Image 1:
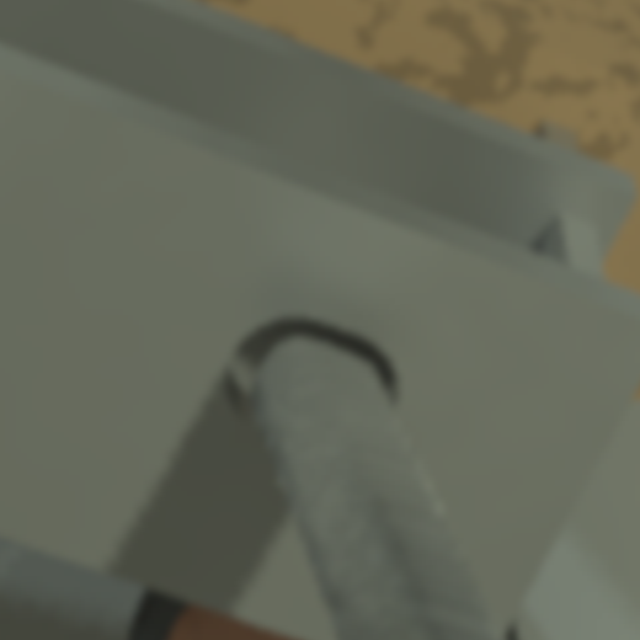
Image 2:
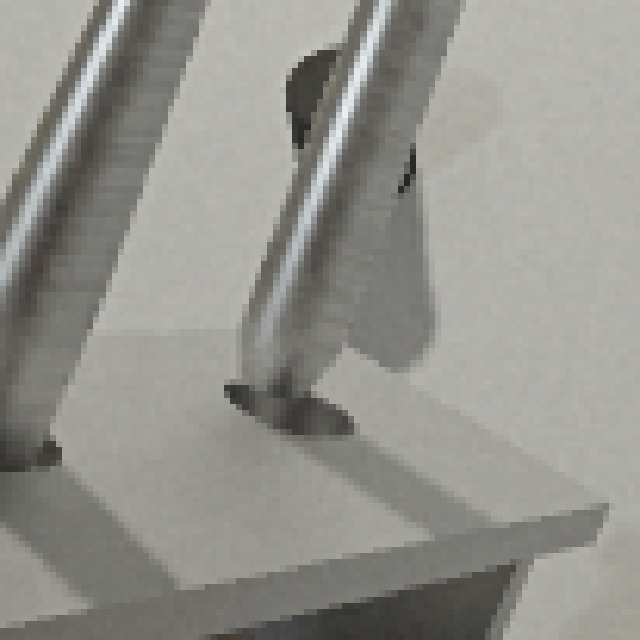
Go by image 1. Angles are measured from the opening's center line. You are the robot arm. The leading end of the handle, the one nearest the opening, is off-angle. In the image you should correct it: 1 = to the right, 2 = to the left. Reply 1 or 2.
1
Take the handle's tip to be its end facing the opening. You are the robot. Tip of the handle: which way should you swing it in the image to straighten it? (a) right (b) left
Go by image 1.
a
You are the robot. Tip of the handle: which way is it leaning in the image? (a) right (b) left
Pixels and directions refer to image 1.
b
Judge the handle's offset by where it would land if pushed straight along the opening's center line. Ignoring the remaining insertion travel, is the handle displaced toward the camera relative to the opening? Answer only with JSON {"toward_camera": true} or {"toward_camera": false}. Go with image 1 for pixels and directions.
{"toward_camera": true}
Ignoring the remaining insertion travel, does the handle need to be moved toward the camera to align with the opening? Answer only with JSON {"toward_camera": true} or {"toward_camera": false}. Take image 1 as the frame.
{"toward_camera": false}
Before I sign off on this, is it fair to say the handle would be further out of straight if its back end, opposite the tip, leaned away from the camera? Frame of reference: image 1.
No
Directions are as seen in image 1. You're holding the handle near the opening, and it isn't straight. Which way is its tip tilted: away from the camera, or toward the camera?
away
